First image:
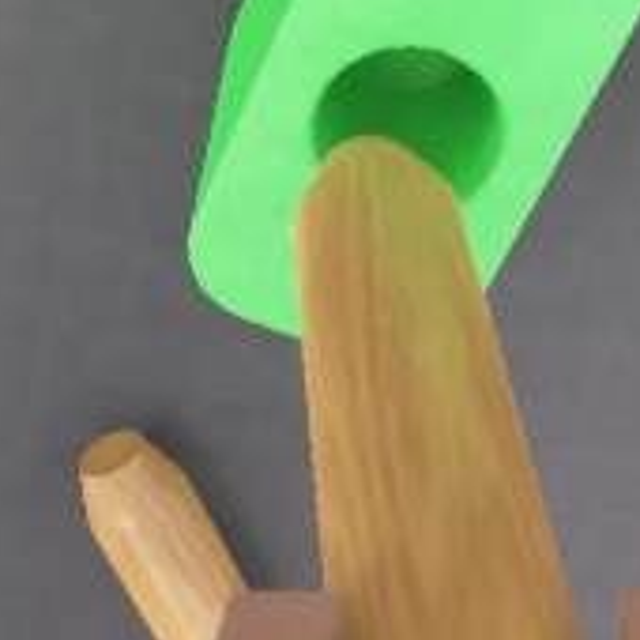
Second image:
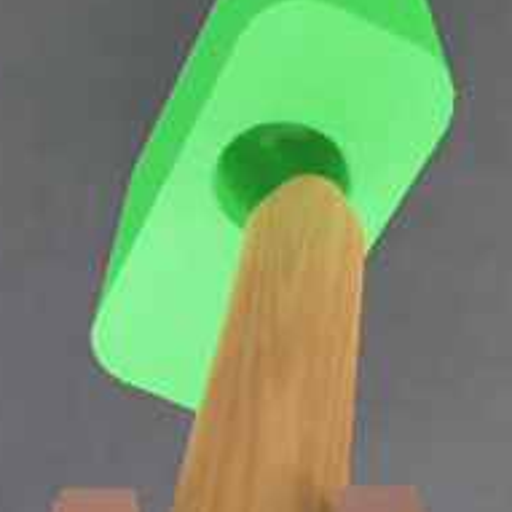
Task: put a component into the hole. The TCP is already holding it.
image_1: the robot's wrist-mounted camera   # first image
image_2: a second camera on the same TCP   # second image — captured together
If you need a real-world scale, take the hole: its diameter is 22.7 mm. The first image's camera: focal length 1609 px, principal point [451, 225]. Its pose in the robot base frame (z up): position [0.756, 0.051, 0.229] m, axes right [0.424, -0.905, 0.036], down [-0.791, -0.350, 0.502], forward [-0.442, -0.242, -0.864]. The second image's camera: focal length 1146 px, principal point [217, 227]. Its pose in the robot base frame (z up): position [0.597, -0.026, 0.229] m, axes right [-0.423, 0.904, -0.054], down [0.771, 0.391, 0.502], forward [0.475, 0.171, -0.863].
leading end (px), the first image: [369, 181]
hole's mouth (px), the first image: [408, 137]
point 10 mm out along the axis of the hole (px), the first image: [409, 177]
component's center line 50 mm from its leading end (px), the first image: [419, 455]
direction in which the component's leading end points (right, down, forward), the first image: [-0.13, -0.50, 0.86]
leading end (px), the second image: [309, 207]
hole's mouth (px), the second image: [281, 185]
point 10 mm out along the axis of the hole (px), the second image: [281, 214]
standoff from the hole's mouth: 9.0 mm
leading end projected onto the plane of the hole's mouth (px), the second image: [308, 180]
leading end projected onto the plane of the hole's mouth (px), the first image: [369, 145]

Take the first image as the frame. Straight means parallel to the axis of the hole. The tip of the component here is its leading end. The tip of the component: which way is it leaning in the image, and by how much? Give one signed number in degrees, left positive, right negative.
5°

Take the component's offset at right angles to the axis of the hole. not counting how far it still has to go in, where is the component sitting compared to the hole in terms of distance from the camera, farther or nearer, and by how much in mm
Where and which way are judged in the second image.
nearer, 0.8 mm

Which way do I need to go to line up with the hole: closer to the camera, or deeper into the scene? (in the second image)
Deeper into the scene.
